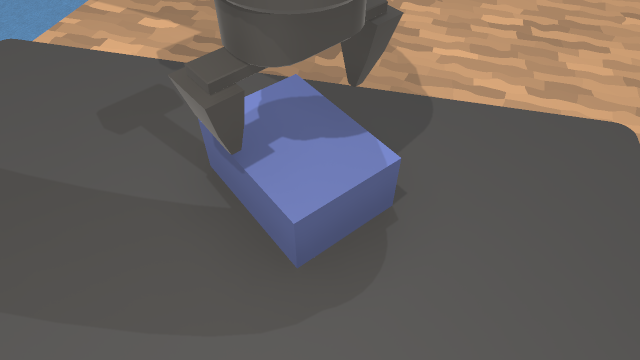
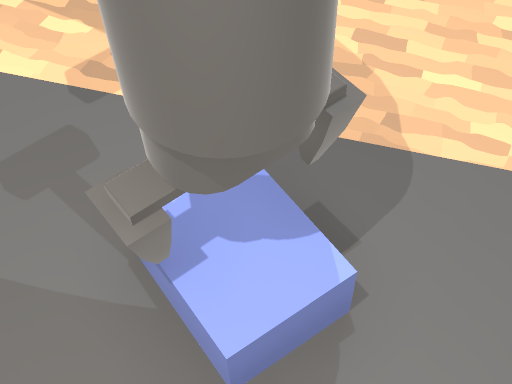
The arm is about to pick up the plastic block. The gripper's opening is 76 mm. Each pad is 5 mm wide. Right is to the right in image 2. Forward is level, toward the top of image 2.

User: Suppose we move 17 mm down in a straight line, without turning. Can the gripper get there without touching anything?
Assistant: No
